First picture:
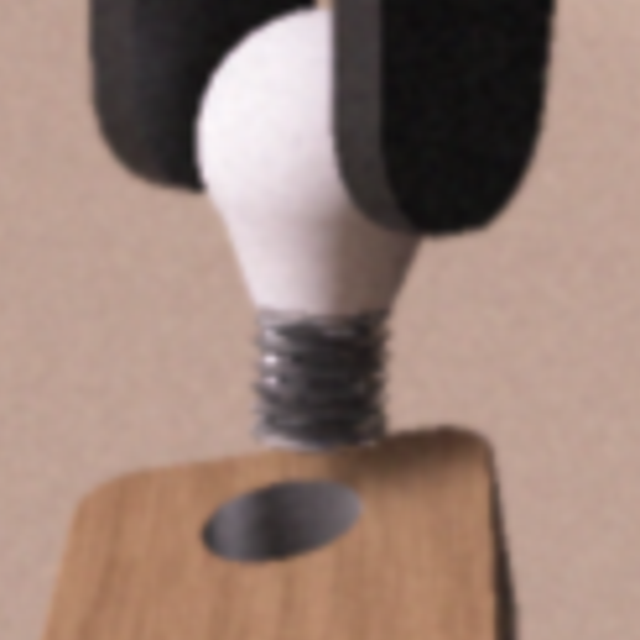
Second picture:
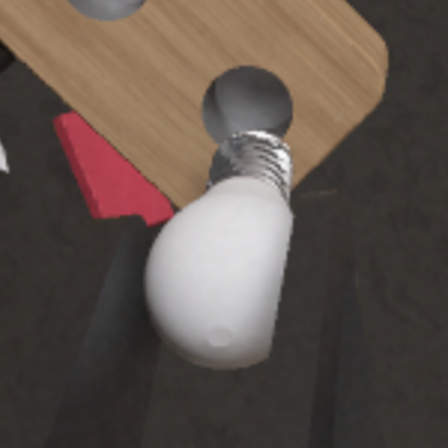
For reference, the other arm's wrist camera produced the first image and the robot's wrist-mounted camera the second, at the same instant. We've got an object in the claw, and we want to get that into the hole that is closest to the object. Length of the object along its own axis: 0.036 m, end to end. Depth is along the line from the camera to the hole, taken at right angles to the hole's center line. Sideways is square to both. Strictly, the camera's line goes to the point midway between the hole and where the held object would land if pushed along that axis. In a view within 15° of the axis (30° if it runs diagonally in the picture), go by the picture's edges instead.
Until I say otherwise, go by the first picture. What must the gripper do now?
Swing the object's back end 12° left and 11° closer to the camera, pivoting on its leading end. Shift the object 4 mm left and 5 mm closer to the camera. Then push it straight in.
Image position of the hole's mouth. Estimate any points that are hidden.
[281, 520]
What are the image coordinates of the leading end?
[318, 436]
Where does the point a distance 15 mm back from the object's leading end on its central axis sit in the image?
[326, 263]
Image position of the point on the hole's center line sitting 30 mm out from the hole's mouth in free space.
[220, 192]
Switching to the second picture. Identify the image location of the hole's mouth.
[247, 110]
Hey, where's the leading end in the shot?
[253, 162]
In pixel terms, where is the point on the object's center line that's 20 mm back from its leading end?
[236, 250]
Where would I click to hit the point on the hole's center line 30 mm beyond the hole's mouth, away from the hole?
[214, 177]
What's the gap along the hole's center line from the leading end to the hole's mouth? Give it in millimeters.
4 mm
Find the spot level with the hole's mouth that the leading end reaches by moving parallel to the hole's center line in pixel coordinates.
[257, 153]
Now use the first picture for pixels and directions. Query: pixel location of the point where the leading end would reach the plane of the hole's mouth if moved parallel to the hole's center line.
[326, 480]
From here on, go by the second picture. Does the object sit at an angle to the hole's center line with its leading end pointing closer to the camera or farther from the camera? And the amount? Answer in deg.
15° closer
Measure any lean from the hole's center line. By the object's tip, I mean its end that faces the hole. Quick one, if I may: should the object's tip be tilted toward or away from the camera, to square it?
Away
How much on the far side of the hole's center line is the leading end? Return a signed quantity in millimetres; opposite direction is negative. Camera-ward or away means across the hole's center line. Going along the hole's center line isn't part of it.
5
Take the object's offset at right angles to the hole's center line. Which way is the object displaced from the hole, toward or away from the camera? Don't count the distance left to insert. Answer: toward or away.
away
